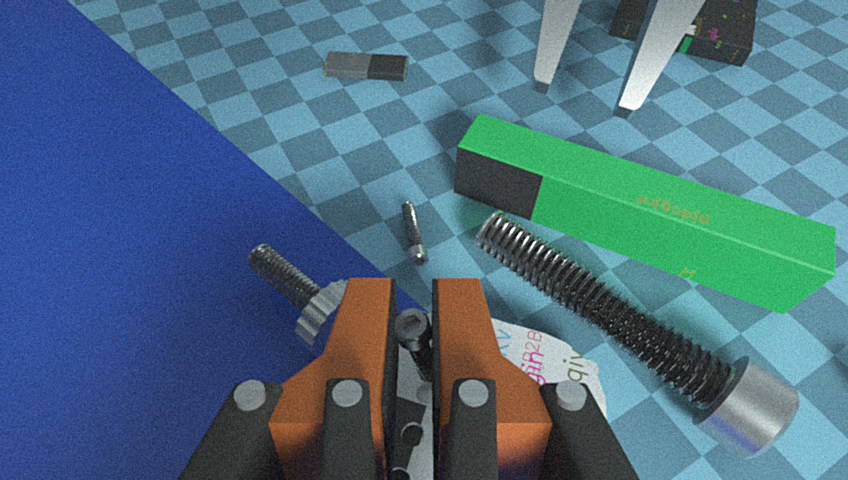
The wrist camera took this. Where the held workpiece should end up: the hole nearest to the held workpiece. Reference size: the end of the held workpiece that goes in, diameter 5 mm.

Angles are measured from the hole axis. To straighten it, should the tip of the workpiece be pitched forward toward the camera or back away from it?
The tip should be pitched back away from the camera.
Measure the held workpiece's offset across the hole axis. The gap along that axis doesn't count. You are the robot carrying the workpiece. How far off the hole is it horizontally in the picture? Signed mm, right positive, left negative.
+1 mm
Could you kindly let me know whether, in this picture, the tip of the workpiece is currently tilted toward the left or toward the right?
The tip is tilted toward the right.
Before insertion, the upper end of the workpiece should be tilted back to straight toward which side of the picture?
Right
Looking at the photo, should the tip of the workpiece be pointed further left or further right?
It should be pointed further left.
